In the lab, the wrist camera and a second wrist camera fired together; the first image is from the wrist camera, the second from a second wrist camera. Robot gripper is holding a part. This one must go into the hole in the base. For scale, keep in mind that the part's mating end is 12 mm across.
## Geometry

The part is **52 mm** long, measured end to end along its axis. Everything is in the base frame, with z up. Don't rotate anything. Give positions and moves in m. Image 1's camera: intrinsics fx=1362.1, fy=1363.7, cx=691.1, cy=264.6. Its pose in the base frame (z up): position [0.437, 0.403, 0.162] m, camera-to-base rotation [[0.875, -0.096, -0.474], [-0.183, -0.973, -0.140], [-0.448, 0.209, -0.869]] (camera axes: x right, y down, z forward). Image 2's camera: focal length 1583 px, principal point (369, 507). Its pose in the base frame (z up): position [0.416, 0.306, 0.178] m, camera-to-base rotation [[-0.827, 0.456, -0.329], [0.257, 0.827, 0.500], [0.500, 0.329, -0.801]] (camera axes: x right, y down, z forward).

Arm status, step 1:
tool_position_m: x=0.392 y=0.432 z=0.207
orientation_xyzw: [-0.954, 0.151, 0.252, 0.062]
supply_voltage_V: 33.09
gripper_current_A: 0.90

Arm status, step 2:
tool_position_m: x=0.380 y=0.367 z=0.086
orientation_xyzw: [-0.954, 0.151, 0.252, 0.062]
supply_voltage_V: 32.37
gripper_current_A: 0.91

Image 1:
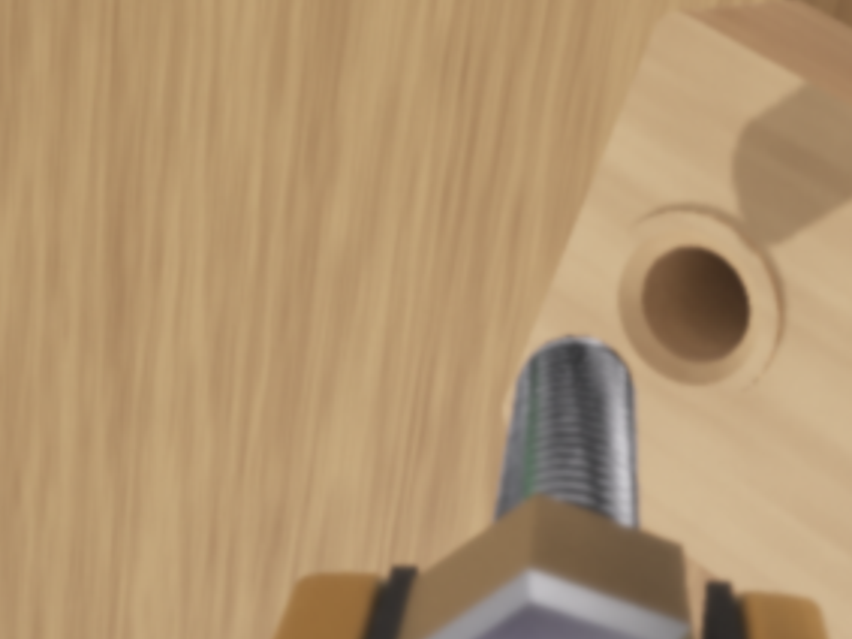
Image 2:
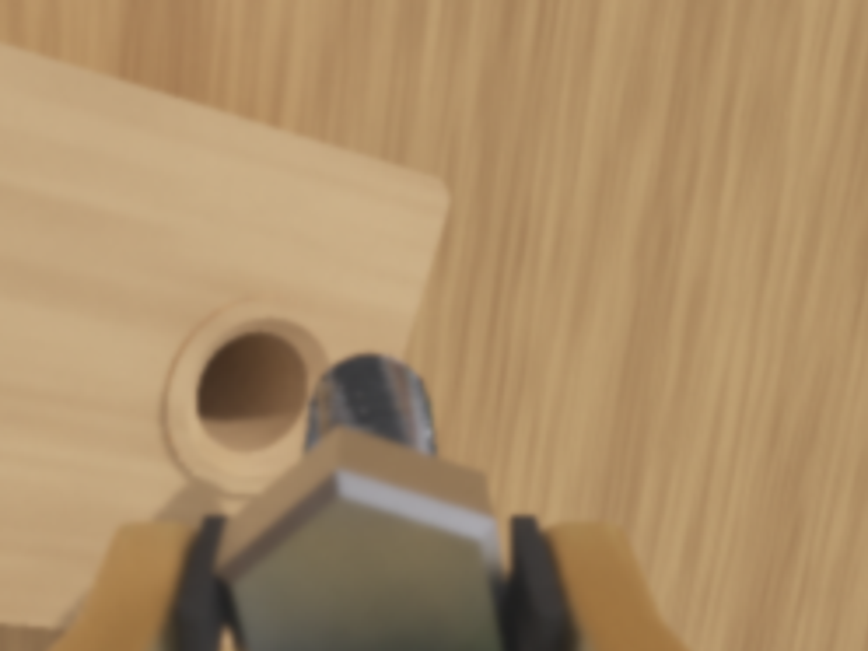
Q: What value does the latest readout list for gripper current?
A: 0.91 A
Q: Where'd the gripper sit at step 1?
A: x=0.392 y=0.432 z=0.207
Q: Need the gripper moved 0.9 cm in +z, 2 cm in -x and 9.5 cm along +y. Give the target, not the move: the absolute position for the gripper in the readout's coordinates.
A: x=0.360 y=0.462 z=0.095
